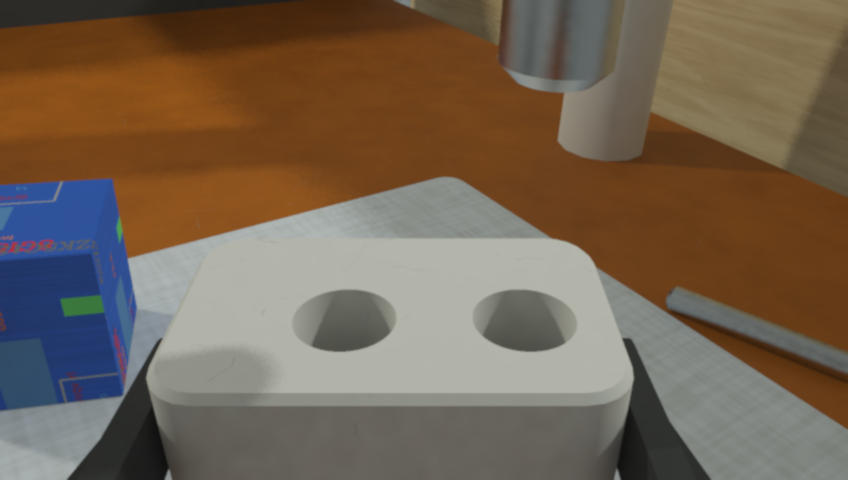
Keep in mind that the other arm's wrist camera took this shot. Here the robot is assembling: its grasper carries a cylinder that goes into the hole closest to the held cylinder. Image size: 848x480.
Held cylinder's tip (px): (553, 79)
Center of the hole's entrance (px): (524, 318)
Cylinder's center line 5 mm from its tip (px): (558, 36)
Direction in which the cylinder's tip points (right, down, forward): [-0.03, 0.86, 0.50]
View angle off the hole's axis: 54°
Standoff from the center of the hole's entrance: 35.9 mm
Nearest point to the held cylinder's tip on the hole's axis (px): (545, 73)
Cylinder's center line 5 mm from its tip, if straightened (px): (557, 36)
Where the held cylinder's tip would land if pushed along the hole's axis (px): (530, 327)

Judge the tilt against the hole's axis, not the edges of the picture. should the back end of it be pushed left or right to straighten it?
left

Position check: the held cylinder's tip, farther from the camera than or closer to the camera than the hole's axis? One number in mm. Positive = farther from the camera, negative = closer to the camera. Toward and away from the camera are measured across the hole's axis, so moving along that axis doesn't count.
-1.8
